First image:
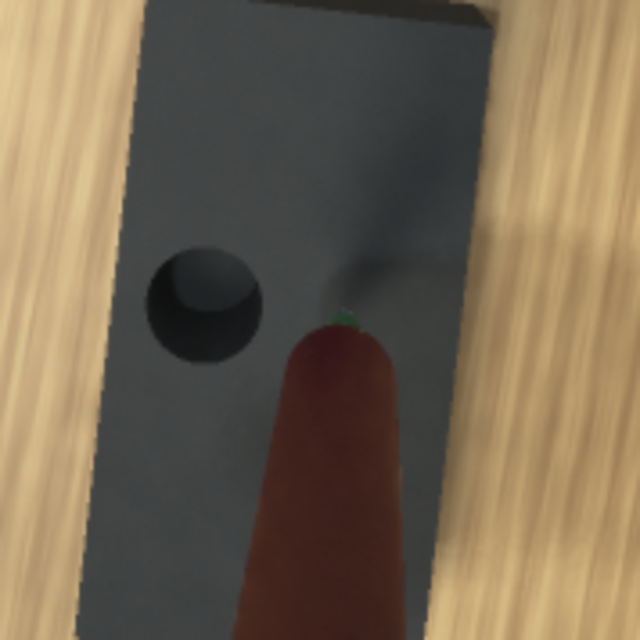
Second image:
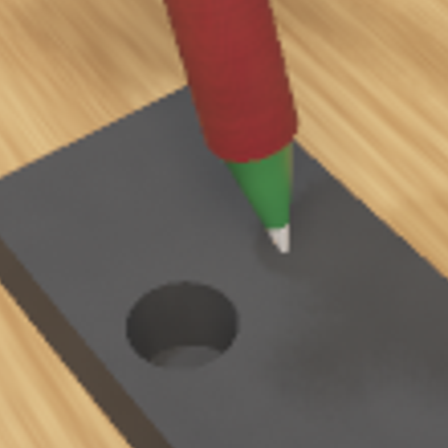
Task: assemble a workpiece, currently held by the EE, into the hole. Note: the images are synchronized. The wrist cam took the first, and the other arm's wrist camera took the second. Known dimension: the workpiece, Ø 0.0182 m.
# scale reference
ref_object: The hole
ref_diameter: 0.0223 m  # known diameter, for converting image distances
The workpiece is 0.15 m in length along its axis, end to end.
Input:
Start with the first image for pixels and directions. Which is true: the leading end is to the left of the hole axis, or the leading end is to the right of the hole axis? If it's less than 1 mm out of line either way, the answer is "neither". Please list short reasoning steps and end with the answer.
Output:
Leading end at (345, 313), hole at (204, 305)
Gap along the axis ≈ 1.9 mm
Pushed straight in, it lands at (344, 308)
Its miss has a component of 140.7 px to the right
Scale that way ≈ 5.25 px/mm
Offset = 140.7 / 5.25 = 26.8 mm
So: Right
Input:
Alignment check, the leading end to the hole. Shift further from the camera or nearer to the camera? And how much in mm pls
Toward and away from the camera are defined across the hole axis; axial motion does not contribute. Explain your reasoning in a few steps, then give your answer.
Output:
The first image: leading end at (345, 313), hole at (204, 305)
The second image: leading end at (283, 249), hole at (182, 324)
Let g be the gap along the axis, d the offset away from the first image's camera, and s the offset to the right in the first image
s ≈ 26.8 mm
In the first image it looks -1.4 mm out along the axis: 0.43 g + 0.89 d - 0.11 s = -1.4
In the second image it looks 12.9 mm out along the axis: 0.63 g - 0.62 d + 0.46 s = 12.9
Solving: g = 1.8 mm, d = 0.9 mm
So: 0.9 mm nearer
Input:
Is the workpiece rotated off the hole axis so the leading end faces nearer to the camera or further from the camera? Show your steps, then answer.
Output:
Leading end at (345, 313)
50 mm back along its center line: (336, 430)
If it were straight, that would be at (368, 479)
The difference has a component of 47.2 px nearer to the camera
At about 6.83 px/mm, that's 47.2 / 6.83 = 6.9 mm
Its tail end leans asin(6.9 / 50) = 8° that way, so its leading end points further from the camera
So: Further
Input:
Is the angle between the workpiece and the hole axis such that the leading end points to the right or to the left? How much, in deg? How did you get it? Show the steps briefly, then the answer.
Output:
Leading end at (345, 313)
50 mm back along its center line: (336, 430)
If it were straight, that would be at (368, 479)
The difference has a component of 31.4 px to the left
At about 6.82 px/mm, that's 31.4 / 6.82 = 4.6 mm
Its tail end leans asin(4.6 / 50) = 5° that way, so its leading end points to the right
So: 5° right
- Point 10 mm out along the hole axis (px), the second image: (178, 291)
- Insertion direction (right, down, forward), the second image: [0.07, 0.77, 0.64]
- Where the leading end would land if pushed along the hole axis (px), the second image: (283, 255)
